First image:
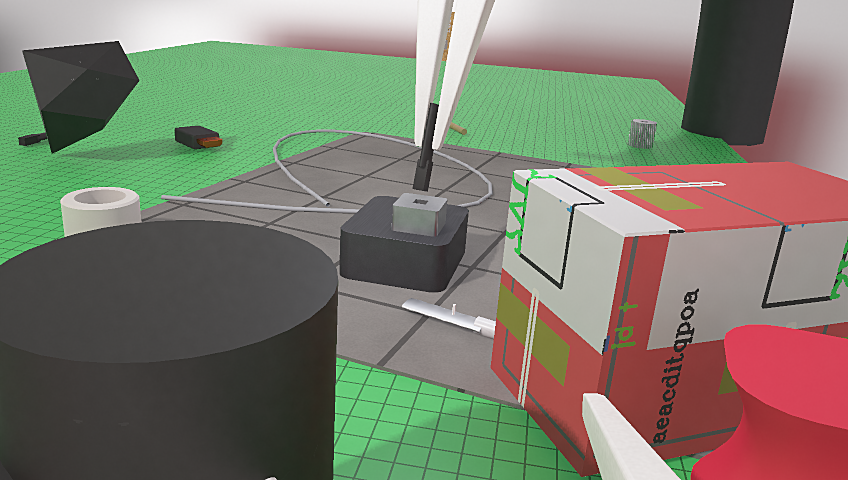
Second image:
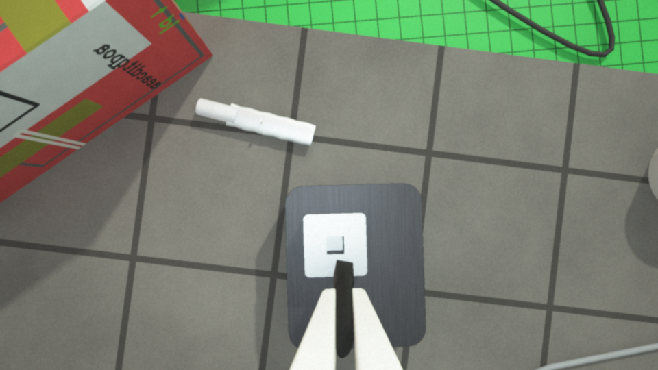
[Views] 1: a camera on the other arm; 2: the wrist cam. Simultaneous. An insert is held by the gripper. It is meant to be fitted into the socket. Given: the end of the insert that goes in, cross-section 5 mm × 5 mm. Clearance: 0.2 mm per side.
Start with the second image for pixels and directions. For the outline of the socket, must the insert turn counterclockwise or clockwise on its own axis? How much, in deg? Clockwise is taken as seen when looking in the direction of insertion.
12° counterclockwise
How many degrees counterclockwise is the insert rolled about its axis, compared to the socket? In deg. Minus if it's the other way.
-12
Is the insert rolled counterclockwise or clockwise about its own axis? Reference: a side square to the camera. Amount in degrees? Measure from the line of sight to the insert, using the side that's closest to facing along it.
12° clockwise
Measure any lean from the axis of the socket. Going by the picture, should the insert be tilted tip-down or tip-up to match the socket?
tip-down
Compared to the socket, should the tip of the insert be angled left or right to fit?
Left.
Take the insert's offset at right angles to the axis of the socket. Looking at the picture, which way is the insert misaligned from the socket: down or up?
Down
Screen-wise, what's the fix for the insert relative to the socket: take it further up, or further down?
Take it further up on the screen.
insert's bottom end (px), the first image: [420, 190]
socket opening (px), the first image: [420, 201]
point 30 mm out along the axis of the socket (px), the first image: [425, 128]
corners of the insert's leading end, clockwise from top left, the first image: [412, 188], [423, 190], [427, 191], [417, 189]
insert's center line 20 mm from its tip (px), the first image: [429, 142]
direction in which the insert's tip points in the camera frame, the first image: [-0.19, 0.98, 0.06]
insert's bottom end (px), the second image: [343, 268]
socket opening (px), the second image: [335, 245]
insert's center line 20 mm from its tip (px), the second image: [344, 304]
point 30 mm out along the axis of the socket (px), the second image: [340, 259]
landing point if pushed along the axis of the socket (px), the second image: [342, 266]
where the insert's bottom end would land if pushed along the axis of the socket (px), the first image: [419, 196]
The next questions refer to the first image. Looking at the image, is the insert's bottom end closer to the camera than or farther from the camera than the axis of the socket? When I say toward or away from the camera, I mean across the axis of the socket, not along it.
farther
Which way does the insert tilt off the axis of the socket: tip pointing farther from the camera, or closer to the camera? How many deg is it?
17° closer
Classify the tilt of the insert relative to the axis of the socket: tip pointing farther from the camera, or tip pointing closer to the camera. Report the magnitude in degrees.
17° closer
